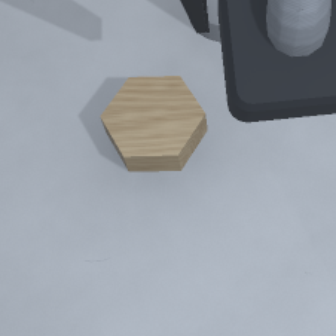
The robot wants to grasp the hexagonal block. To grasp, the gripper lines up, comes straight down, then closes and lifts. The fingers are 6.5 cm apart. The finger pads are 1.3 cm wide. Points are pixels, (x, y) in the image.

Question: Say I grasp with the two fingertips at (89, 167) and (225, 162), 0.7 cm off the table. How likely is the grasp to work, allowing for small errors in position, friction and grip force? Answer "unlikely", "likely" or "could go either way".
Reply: could go either way
